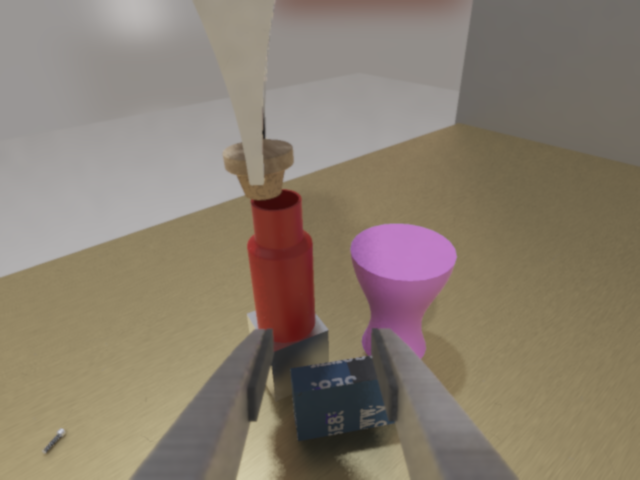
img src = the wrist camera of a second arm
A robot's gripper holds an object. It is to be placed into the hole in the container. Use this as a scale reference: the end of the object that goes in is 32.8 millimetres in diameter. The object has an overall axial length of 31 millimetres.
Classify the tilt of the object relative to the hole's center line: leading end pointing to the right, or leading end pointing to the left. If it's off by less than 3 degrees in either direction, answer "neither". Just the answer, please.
neither
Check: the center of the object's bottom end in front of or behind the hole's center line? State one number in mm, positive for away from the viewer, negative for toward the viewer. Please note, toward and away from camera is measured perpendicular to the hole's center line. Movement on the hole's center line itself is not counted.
-14.3
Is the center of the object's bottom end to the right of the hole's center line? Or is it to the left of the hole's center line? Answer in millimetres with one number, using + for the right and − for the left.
-8.7
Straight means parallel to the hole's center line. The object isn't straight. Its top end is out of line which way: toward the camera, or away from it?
away
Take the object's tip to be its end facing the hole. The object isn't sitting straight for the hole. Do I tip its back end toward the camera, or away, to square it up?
Toward
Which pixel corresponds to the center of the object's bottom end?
(263,192)
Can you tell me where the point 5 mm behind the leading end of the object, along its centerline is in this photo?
(262,185)
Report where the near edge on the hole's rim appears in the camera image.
(277,209)
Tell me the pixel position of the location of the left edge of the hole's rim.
(253,201)
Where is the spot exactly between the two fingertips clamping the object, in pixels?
(259,167)
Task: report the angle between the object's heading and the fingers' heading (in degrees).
3.6 degrees
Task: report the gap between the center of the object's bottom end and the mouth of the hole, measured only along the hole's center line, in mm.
12.9 mm
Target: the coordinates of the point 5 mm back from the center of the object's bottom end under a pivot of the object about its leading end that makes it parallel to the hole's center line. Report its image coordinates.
(262,185)
